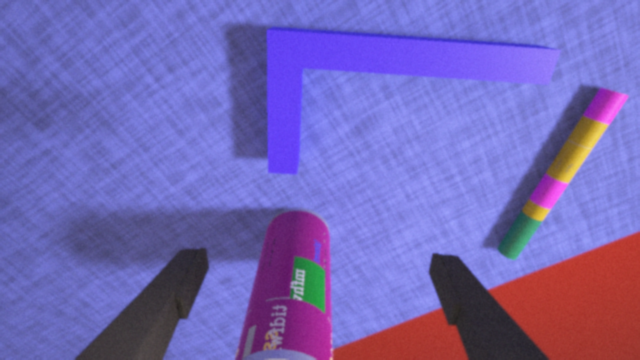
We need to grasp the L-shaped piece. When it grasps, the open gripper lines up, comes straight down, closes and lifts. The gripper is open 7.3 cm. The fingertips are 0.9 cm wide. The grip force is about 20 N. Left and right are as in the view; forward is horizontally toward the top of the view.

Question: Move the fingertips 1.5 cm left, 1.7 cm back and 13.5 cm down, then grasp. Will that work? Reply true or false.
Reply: true

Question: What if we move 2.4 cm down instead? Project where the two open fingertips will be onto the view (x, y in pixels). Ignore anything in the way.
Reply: [226, 216] and [413, 221]

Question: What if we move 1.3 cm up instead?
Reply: [195, 286] and [441, 291]

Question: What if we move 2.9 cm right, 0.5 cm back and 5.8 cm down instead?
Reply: [305, 187] and [456, 190]

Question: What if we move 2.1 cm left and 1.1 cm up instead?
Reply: [128, 279] and [369, 284]
